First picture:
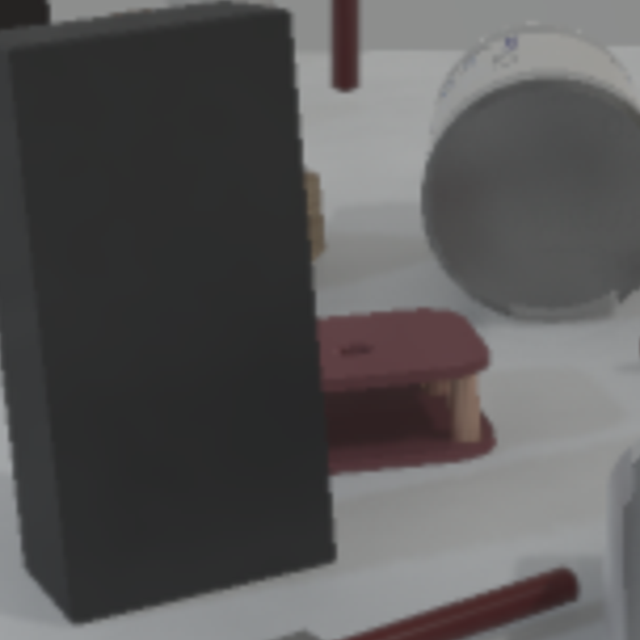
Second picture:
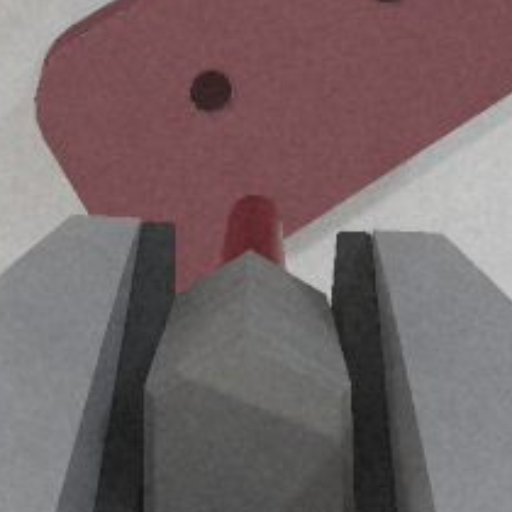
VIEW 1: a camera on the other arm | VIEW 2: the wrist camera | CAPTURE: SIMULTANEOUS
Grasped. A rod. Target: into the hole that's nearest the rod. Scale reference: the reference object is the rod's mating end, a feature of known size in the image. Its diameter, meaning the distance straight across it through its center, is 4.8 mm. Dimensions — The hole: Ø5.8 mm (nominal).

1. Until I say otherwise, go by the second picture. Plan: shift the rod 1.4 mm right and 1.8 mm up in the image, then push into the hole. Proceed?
No. Tilt the rod's rear end 9.0° right and 9.8° down in the image, pivoting on its leading end. Then make that move, and guide it straight in.
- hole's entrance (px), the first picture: x=354, y=349
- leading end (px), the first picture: x=345, y=87
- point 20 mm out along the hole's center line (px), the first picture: x=345, y=236
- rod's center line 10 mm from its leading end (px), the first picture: x=345, y=31
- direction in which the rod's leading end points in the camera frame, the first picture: [0.05, 0.92, 0.39]
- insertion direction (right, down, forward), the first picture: [0.10, 0.98, 0.17]
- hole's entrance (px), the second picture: x=212, y=93
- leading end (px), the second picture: x=254, y=221
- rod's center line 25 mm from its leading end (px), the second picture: x=252, y=282
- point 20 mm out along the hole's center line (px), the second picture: x=231, y=131
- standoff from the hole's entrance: 45.4 mm
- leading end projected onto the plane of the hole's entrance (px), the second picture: x=201, y=106
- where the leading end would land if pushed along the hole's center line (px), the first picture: x=365, y=346
